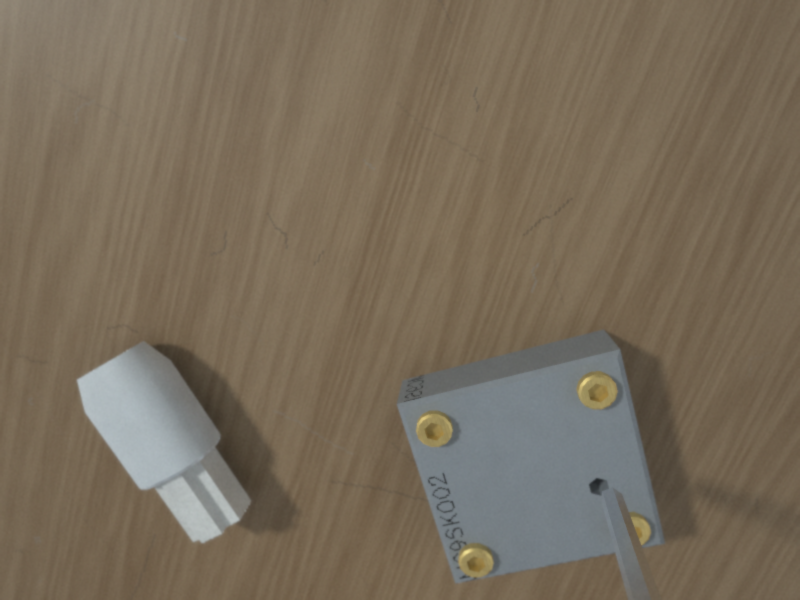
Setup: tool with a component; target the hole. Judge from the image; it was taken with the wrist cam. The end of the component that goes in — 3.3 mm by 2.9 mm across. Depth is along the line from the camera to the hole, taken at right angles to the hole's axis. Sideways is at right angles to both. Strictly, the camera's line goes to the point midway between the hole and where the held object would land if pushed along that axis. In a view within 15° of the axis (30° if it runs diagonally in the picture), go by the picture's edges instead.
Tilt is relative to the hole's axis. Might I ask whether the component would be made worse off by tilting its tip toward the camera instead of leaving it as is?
No

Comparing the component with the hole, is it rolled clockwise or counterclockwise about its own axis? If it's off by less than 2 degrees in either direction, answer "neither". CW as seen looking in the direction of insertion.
clockwise

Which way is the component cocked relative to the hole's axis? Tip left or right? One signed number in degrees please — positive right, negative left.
2

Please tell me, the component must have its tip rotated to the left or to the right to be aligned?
To the left.

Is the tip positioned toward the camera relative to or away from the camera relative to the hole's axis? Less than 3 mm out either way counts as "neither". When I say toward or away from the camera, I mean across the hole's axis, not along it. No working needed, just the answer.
toward

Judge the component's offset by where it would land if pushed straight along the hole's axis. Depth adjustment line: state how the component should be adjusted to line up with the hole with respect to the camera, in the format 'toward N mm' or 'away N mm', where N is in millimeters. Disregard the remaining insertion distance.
away 6.0 mm

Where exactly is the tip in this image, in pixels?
[611, 497]

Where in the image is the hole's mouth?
[599, 486]

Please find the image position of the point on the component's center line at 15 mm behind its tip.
[625, 540]

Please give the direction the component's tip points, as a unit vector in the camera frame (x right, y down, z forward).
[0.23, -0.04, 0.97]

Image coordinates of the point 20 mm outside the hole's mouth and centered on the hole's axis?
[631, 563]

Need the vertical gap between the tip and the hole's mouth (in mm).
12.6

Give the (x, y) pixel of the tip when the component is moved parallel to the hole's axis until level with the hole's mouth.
[593, 456]

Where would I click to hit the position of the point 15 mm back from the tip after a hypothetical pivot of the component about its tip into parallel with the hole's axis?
[640, 563]

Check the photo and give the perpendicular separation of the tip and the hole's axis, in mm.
6.1
